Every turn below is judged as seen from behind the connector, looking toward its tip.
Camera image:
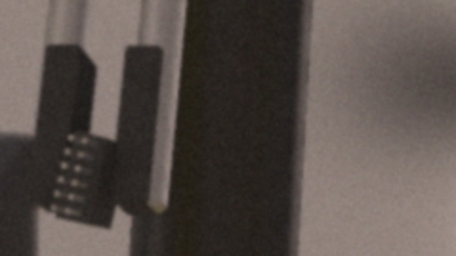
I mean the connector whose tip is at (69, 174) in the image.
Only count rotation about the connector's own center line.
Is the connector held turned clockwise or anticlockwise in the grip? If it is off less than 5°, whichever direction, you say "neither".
anticlockwise
